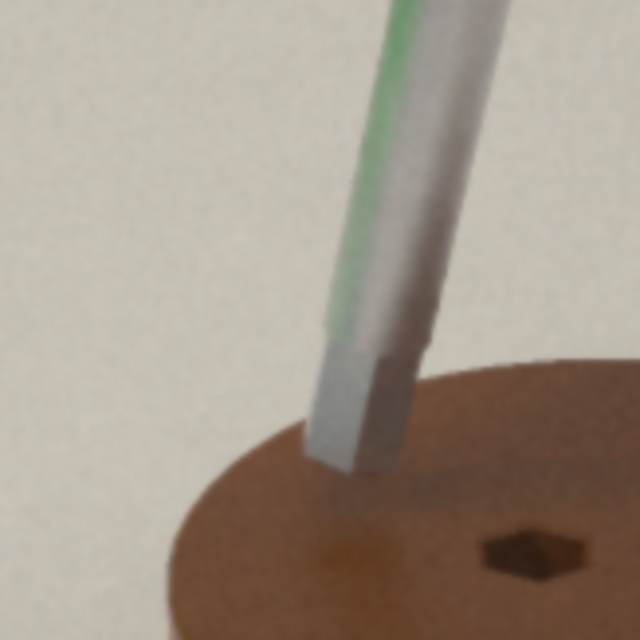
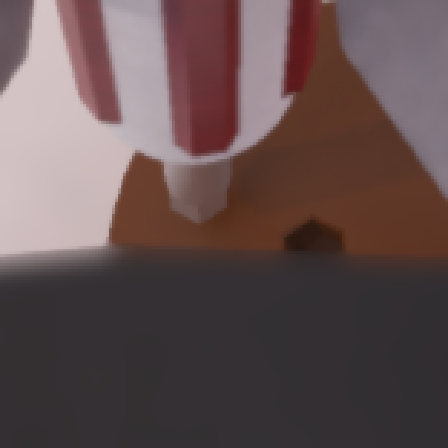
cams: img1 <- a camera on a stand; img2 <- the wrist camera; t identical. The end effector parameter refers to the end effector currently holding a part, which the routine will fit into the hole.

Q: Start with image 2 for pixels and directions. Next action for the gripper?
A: Tilt the part's upper end 11.6 degrees to the left, pivoting on its tip. Shift the part 1.34 cm to the right and 0.69 cm toward the bottom of the picture. Then guide it straight in.

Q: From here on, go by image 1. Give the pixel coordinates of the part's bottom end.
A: [348, 454]

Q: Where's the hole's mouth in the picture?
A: [535, 550]

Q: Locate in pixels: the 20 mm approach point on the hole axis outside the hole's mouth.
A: [543, 293]

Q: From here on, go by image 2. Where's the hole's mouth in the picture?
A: [313, 252]

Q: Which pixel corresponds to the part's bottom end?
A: [198, 192]

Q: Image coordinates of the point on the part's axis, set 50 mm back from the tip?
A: [192, 74]

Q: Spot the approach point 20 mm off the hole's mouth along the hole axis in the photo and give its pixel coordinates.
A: [284, 216]

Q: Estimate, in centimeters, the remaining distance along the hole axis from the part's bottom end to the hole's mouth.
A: 0.41 cm

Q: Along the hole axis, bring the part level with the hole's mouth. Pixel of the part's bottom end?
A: [205, 200]

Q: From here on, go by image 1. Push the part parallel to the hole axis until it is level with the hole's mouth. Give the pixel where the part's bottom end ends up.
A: [349, 503]
